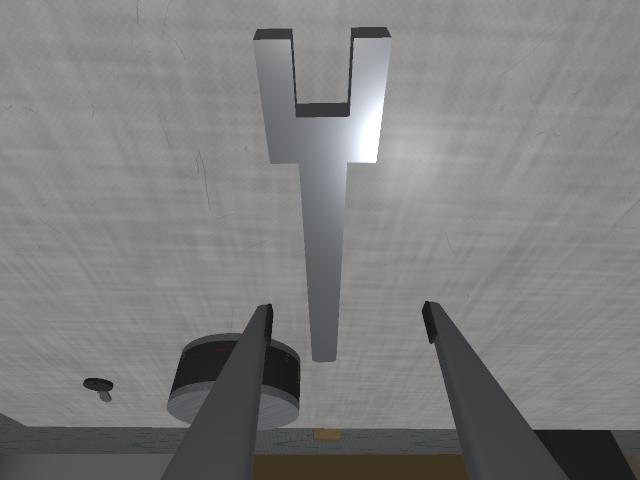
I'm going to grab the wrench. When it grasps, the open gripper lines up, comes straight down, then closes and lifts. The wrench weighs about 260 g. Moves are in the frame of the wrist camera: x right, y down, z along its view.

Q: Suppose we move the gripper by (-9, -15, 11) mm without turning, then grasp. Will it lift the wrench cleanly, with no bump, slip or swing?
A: No.

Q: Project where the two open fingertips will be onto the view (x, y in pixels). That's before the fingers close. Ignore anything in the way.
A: (254, 267) and (393, 265)

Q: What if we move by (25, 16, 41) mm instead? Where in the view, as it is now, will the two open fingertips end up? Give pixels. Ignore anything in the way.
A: (331, 322) and (446, 320)

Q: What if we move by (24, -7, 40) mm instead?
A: (329, 279) and (445, 277)

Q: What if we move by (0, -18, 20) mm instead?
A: (278, 259) and (409, 256)

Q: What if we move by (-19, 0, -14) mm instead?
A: (214, 316) and (381, 313)

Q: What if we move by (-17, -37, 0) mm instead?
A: (229, 215) and (380, 212)
